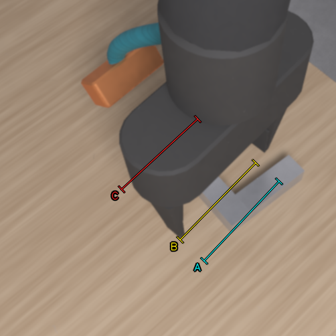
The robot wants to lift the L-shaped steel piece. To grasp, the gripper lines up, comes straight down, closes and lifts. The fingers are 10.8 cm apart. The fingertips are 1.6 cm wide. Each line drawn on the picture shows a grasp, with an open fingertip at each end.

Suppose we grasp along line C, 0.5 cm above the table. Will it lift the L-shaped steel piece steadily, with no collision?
No.
